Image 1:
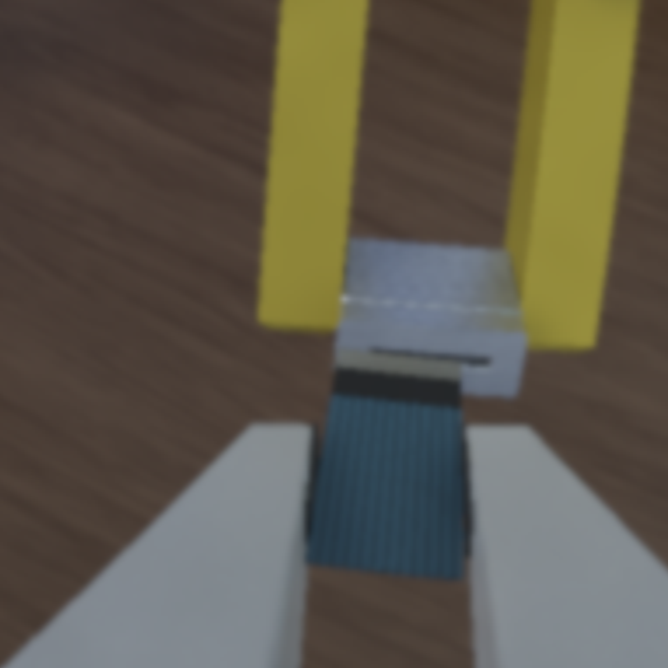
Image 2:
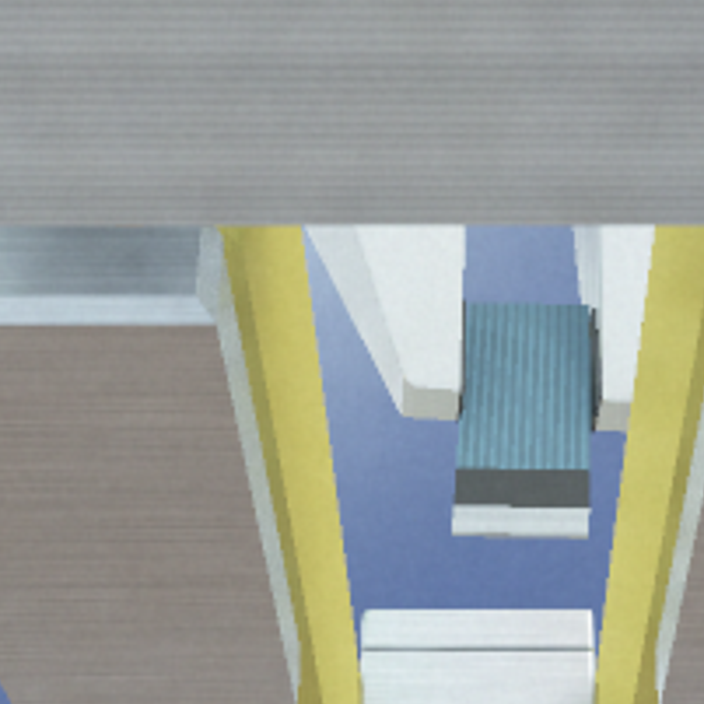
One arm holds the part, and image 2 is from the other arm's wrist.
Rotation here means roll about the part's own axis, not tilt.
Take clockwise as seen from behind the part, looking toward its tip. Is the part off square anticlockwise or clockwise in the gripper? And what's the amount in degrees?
clockwise, 6 degrees
